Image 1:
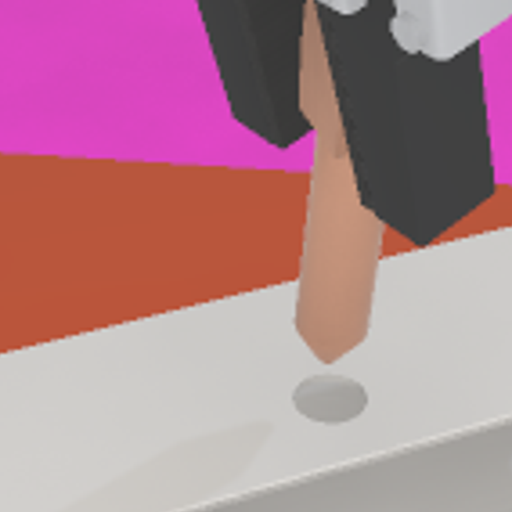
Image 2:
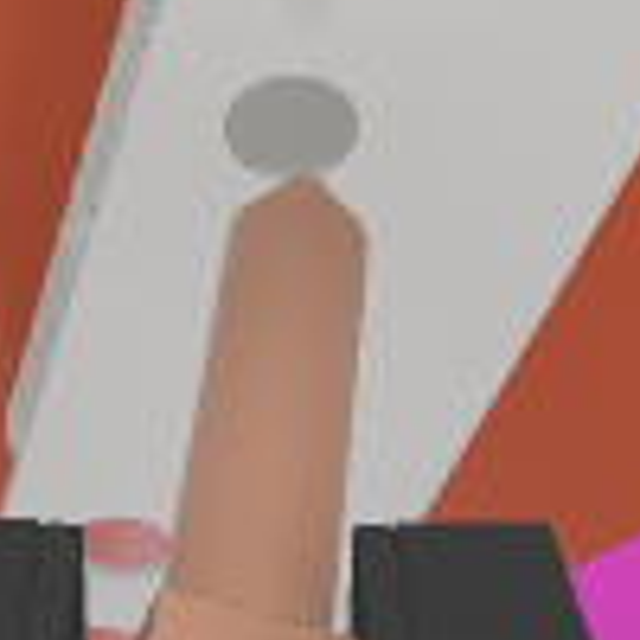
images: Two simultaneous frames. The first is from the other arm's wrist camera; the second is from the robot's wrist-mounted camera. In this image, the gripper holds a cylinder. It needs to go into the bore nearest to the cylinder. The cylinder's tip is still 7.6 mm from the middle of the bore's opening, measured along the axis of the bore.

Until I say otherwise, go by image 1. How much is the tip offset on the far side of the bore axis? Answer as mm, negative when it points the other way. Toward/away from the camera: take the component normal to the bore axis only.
0.8
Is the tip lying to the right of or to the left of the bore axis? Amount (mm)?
left, 0.6 mm
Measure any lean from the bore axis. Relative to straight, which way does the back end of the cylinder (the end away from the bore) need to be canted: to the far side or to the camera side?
Far side
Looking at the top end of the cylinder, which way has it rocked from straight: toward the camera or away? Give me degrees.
Toward the camera, 6°
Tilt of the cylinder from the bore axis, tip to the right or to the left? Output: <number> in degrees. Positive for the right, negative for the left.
-5
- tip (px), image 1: (327, 356)
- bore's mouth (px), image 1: (330, 398)
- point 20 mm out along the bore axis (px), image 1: (332, 294)
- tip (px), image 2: (305, 188)
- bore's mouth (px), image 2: (291, 128)
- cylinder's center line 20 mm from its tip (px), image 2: (280, 367)
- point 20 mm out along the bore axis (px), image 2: (298, 295)
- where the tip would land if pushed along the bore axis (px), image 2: (302, 129)
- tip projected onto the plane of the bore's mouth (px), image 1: (326, 394)
